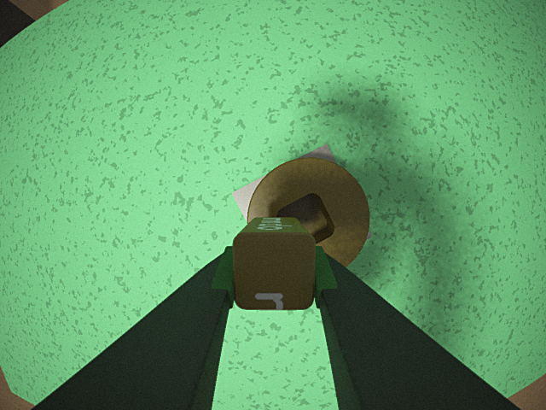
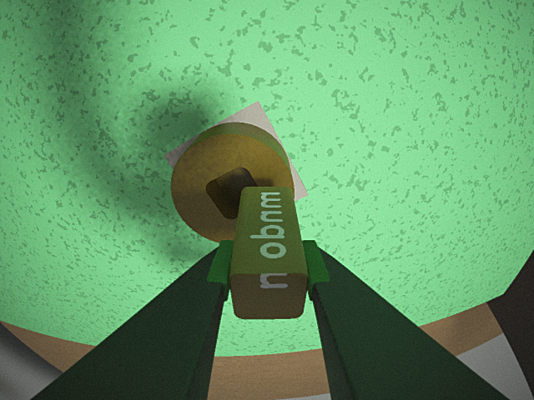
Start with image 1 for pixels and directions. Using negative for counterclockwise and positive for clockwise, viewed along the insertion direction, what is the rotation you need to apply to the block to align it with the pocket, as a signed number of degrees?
-28°

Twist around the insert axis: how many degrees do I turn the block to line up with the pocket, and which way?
28°, counterclockwise

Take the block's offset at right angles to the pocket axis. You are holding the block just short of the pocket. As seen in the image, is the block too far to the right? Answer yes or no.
No

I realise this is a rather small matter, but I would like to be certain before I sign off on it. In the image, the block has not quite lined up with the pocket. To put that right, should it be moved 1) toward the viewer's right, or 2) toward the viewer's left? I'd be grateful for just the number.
1

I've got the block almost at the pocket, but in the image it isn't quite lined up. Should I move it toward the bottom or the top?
top

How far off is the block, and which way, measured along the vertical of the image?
6.7 mm toward the bottom
